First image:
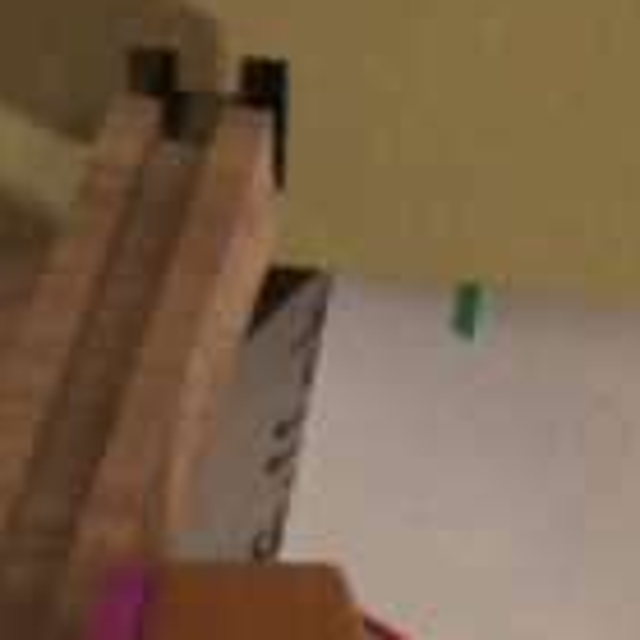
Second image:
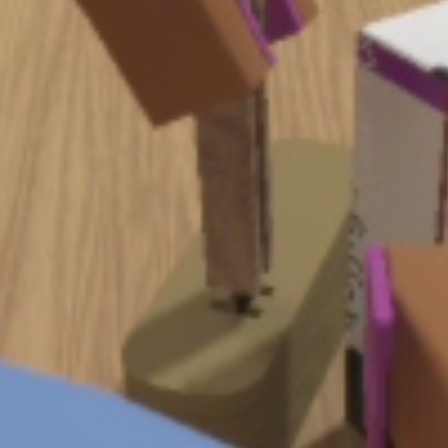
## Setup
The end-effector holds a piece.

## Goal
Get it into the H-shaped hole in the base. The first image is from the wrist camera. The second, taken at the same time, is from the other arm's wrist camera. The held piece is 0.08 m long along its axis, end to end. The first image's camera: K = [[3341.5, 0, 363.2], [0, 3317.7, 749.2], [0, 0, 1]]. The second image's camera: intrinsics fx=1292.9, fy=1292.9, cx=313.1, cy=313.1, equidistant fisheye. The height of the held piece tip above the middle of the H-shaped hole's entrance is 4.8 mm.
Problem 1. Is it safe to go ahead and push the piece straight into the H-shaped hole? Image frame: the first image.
Not yet. Tilt the piece's rear end 3.4° right, pivoting on its tip. Then slide it straight in.
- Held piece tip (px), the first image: [195, 167]
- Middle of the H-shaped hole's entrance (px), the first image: [206, 119]
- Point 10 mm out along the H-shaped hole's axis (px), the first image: [181, 222]
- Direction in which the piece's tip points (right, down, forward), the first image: [0.17, -0.71, 0.68]
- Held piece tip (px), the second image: [240, 276]
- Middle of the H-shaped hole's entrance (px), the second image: [241, 297]
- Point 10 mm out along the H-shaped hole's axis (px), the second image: [240, 251]
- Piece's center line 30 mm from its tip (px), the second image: [232, 132]
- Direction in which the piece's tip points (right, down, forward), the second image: [0.01, 0.75, 0.66]
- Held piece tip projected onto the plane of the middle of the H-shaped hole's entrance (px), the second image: [241, 297]
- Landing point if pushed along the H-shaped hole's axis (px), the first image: [207, 119]
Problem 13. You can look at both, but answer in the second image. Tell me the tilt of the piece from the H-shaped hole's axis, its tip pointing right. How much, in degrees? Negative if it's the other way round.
+1.4
